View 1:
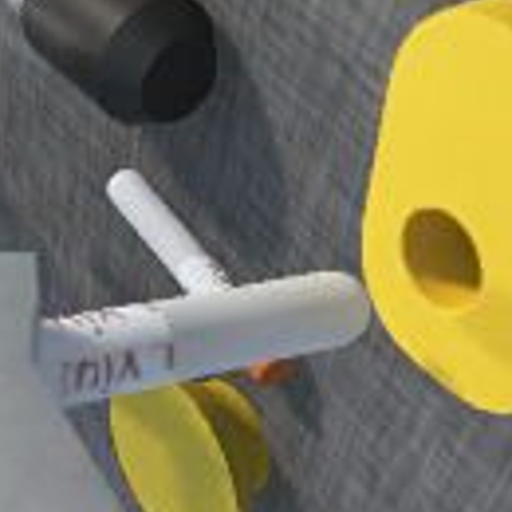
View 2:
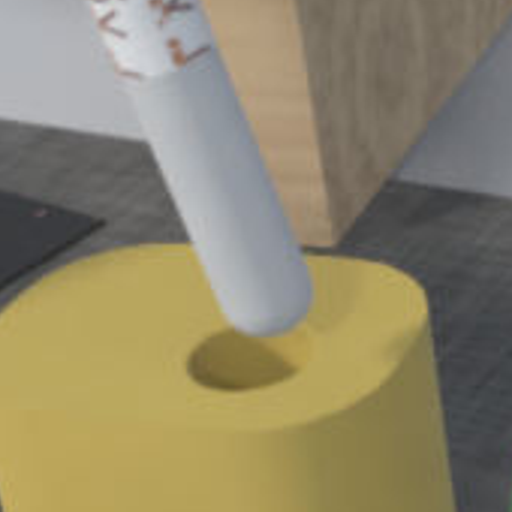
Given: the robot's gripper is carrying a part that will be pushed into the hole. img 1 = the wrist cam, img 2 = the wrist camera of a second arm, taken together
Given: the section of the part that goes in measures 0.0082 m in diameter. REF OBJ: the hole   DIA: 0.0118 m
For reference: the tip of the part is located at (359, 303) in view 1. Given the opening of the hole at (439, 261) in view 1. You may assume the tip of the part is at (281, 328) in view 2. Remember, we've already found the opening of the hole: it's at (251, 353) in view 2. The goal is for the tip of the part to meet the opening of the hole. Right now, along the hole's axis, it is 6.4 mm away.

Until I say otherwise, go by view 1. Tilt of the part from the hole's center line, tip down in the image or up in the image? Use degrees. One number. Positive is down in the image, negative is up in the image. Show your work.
Tip at (359, 303)
30 mm back along its center line: (133, 348)
If it were straight, that would be at (135, 401)
The difference has a component of 48.9 px up in the image
At about 10.1 px/mm, that's 48.9 / 10.1 = 4.8 mm
Its rear end leans asin(4.8 / 30) = 9° that way, so its tip points down in the image
So: 9
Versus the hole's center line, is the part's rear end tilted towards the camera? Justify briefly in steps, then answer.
If it were straight, the part would be seen about 54° from end-on
It's seen about 48° from end-on
Its rear end leans 54 - 48 = 6° towards the camera, so its tip points away from the camera
So: Yes
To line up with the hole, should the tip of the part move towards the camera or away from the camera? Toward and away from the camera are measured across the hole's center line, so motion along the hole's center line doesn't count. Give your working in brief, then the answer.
View 1: tip at (359, 303), hole at (439, 261)
View 2: tip at (281, 328), hole at (251, 353)
Let g be the gap along the axis, d the offset away from view 1's camera, and s the offset downward in view 1
s ≈ 0.7 mm
In view 1 it looks 9.8 mm out along the axis: 0.77 g + 0.64 d = 9.8
In view 2 it looks 1.7 mm out along the axis: 0.85 g - 0.51 d + 0.16 s = 1.7
Solving: g = 6.4 mm, d = 7.6 mm
So: Towards
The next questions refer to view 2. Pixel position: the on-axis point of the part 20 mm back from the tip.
(201, 138)
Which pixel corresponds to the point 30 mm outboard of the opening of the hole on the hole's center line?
(198, 68)
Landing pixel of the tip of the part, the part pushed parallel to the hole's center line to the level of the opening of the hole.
(292, 386)
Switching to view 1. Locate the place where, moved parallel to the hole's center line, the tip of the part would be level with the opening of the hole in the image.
(402, 284)
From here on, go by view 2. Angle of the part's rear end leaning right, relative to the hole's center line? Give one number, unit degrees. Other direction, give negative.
-11
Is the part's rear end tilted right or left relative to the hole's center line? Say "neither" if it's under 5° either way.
Left
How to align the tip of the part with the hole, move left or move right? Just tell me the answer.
Left
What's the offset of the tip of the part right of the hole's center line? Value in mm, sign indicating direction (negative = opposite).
3.0
